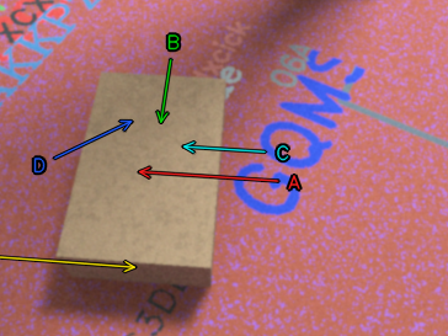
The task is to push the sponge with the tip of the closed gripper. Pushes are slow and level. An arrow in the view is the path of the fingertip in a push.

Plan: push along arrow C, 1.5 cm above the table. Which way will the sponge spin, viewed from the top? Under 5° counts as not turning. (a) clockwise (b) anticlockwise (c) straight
b
